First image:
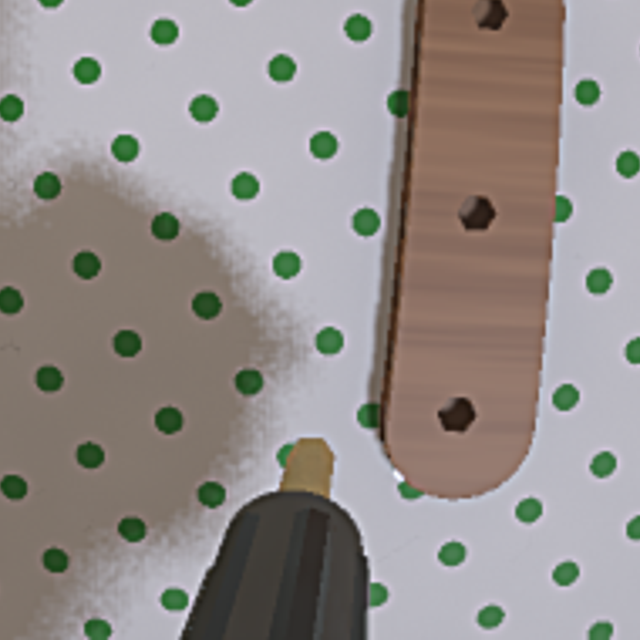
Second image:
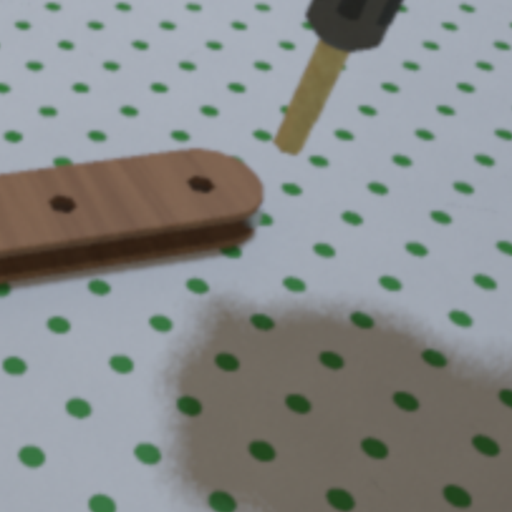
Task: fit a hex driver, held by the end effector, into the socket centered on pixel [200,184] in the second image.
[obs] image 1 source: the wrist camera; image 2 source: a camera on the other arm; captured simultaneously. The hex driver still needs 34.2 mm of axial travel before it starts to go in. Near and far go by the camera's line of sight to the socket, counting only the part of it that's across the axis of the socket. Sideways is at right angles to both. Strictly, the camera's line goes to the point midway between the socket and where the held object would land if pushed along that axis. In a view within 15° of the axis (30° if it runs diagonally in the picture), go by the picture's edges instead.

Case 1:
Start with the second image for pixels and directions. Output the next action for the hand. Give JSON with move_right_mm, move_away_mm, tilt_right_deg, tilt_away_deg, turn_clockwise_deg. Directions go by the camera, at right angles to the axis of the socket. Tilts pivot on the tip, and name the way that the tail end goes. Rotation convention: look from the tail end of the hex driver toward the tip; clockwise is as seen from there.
{"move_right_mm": -18.3, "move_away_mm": 23.0, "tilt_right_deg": -9, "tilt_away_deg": 0, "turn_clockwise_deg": 6}
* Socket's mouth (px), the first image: (457, 415)
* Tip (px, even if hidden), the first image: (311, 454)
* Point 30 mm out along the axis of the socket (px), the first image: (491, 449)
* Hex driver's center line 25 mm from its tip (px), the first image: (299, 516)
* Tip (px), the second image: (286, 147)
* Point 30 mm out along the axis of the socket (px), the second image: (219, 93)
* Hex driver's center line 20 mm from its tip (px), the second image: (317, 81)
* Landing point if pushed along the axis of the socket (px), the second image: (260, 256)
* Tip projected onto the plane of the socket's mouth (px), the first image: (302, 413)
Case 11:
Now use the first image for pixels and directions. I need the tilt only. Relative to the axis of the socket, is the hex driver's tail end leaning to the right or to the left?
Left
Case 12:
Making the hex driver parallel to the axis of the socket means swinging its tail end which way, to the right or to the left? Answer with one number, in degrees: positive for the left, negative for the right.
-6
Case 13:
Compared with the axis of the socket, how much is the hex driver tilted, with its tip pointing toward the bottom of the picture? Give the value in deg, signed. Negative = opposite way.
-7
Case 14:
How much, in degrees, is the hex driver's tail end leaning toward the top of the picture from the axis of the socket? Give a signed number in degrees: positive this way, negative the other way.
-7
